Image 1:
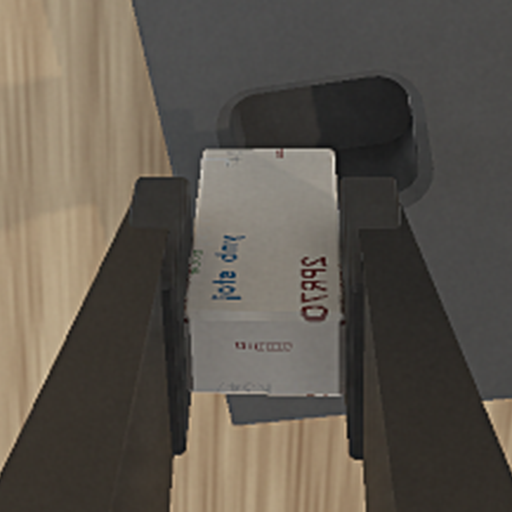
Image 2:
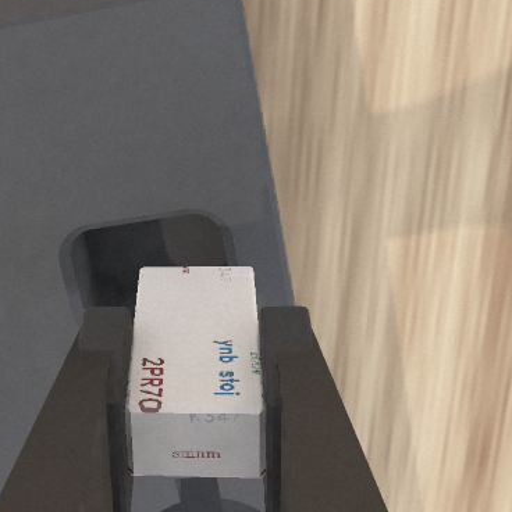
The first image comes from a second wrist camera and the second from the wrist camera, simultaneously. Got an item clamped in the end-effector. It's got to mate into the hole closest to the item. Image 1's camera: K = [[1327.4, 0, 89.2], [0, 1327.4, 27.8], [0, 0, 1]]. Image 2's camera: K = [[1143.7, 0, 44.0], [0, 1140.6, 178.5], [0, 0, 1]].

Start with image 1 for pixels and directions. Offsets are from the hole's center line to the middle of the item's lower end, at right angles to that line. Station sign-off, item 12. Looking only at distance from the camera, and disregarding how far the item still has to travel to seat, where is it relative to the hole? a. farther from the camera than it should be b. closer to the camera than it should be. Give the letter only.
a
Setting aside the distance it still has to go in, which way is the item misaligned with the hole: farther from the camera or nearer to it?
Farther
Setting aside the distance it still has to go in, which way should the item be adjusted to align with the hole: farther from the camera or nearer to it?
Nearer
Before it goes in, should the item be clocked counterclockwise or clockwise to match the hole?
counterclockwise
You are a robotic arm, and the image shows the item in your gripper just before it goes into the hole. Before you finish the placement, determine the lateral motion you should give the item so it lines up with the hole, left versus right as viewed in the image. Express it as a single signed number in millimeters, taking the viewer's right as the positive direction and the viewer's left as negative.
+6 mm
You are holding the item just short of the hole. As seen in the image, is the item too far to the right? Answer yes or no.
No
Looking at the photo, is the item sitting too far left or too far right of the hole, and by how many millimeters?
Too far left, 6 mm
